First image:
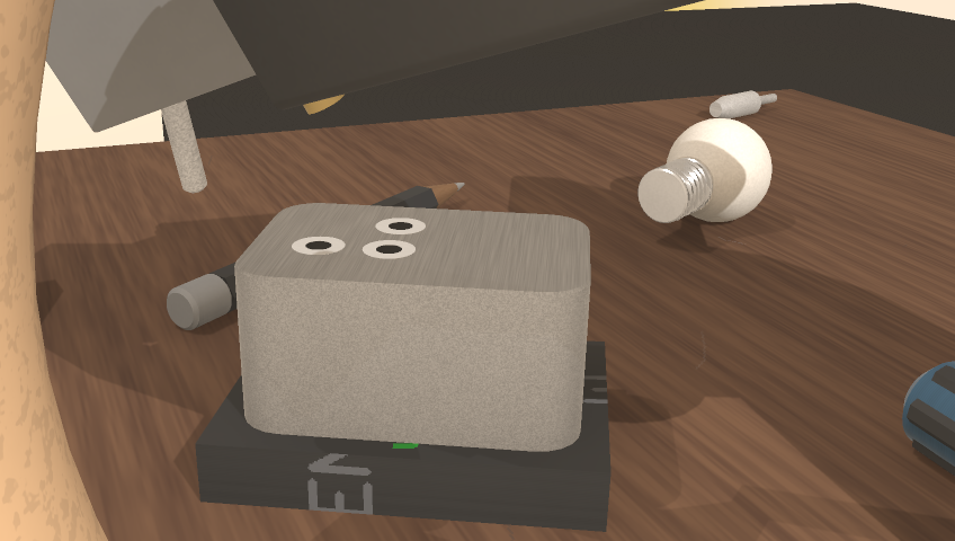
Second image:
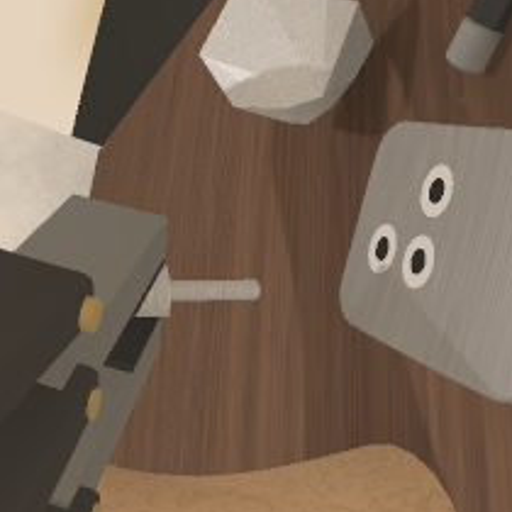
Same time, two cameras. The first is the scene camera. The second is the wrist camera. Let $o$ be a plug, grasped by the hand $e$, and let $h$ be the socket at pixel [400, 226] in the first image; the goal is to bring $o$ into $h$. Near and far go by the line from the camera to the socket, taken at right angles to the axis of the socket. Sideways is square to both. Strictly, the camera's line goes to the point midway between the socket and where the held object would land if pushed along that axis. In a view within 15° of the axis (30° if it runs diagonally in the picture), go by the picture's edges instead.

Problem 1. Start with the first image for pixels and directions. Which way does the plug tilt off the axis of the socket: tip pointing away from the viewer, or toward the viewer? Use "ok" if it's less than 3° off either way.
away
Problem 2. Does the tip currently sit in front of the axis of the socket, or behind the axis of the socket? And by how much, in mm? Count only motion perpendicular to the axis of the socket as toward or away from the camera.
19.5 mm in front
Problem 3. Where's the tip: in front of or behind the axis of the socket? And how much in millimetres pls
19.5 mm in front
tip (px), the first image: (195,188)
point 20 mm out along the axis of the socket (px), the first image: (400,123)
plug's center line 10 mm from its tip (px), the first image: (181,134)
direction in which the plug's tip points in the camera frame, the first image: [0.07, 0.80, 0.59]
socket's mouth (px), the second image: (436,190)
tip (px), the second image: (258,289)
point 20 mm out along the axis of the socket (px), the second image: (334,164)
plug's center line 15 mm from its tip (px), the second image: (181,290)
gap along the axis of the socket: 14.5 mm
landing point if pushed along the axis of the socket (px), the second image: (324,302)
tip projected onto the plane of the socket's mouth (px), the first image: (202,270)
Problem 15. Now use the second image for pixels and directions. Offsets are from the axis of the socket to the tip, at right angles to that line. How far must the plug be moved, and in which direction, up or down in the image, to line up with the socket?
25.2 mm up
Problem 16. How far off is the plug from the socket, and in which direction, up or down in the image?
25.2 mm down
